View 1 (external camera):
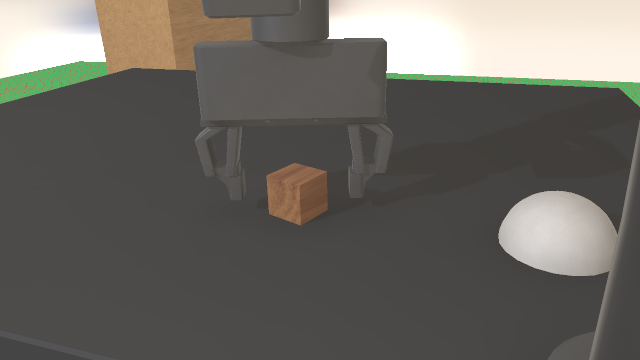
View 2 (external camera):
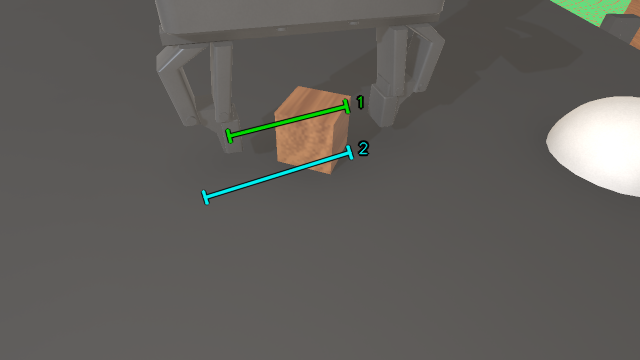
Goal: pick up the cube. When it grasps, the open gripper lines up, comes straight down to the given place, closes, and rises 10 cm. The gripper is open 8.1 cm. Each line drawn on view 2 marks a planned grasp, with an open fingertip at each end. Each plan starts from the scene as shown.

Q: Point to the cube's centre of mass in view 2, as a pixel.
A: (313, 129)

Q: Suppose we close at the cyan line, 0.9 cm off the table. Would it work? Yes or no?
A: No

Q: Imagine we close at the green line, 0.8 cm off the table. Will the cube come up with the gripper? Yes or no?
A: No
